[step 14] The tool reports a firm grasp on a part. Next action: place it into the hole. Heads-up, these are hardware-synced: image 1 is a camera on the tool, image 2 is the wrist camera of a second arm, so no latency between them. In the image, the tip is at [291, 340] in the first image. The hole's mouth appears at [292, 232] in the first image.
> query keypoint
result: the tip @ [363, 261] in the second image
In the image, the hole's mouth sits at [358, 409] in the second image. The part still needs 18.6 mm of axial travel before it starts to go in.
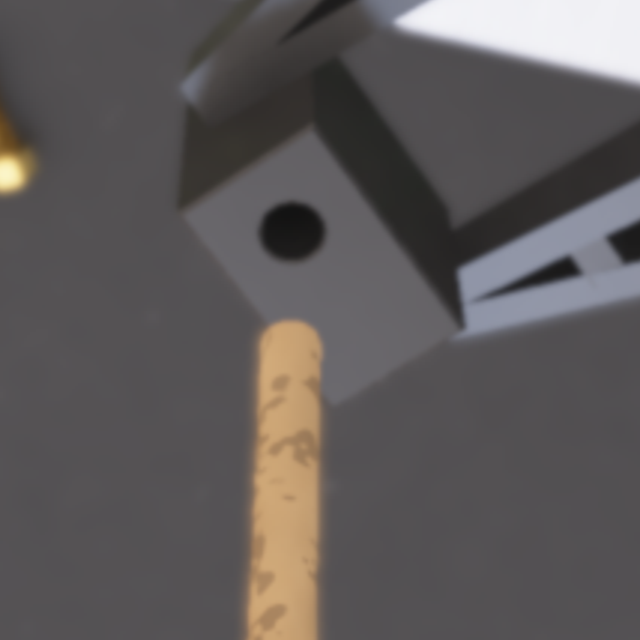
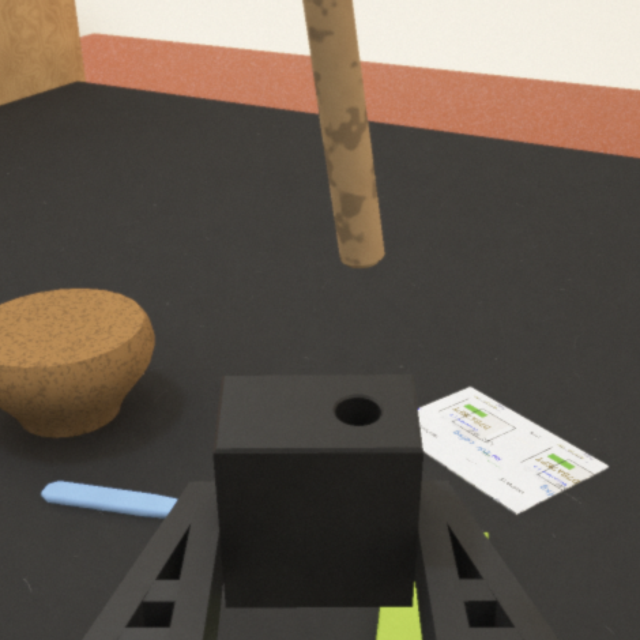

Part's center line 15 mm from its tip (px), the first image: [286, 476]
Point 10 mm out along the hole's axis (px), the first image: [292, 288]
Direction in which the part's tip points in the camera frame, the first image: [0.03, -0.68, 0.73]
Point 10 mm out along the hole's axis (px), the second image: [359, 333]
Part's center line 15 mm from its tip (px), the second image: [342, 112]
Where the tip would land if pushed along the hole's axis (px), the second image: [359, 409]
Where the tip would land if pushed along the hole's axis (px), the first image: [290, 231]

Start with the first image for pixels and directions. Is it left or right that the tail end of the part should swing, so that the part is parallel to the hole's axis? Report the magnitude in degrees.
1.2° right

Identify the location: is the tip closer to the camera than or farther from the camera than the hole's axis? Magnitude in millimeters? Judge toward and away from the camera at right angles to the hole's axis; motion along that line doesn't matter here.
0.1 mm closer

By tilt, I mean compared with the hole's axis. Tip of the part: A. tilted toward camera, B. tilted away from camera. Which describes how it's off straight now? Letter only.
A

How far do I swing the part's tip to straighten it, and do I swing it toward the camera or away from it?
10.6°, away from the camera

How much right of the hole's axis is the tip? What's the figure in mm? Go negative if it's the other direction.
-0.1

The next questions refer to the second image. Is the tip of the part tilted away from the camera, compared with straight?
No

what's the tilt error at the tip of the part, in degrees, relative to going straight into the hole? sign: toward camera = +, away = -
+6.7°

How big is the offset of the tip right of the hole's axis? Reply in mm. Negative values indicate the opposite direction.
0.2

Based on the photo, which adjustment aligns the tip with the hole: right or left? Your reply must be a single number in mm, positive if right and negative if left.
-0.2
